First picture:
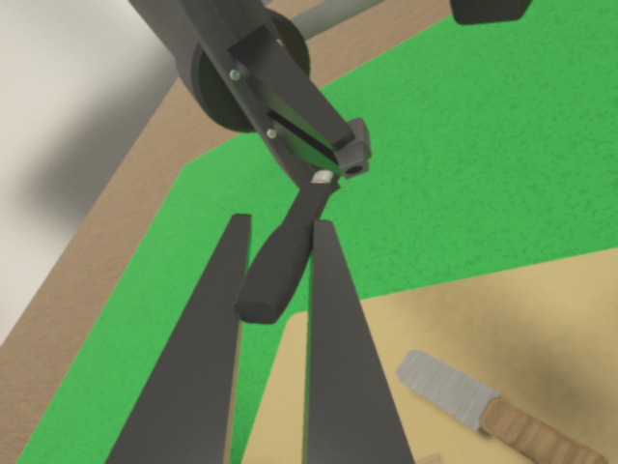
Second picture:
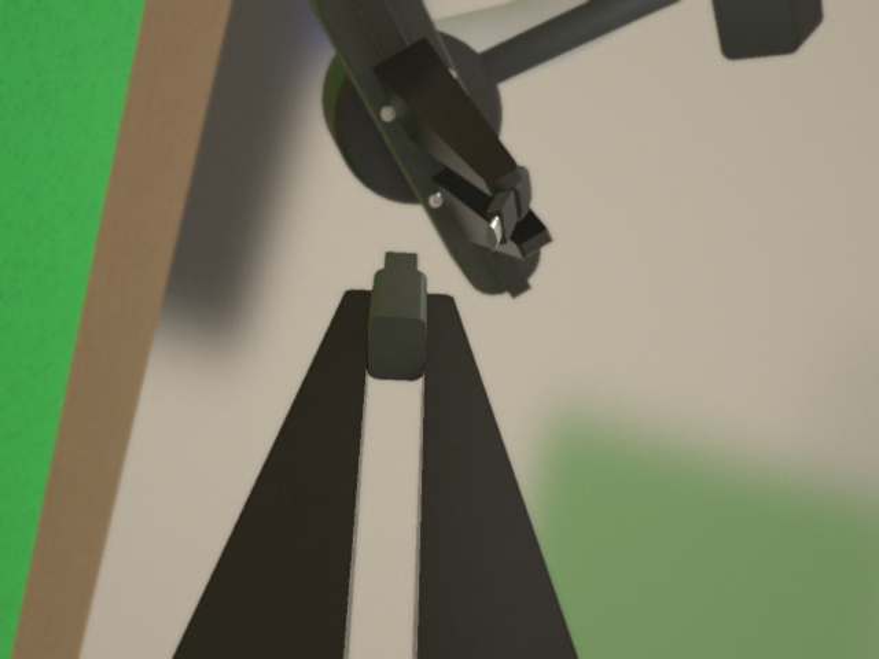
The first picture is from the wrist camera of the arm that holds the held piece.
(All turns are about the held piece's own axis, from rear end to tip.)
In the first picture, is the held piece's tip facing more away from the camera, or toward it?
Away
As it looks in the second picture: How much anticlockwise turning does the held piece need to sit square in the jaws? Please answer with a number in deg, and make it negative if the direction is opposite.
14.2
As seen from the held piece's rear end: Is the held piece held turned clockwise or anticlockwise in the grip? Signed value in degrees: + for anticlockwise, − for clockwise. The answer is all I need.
14.2
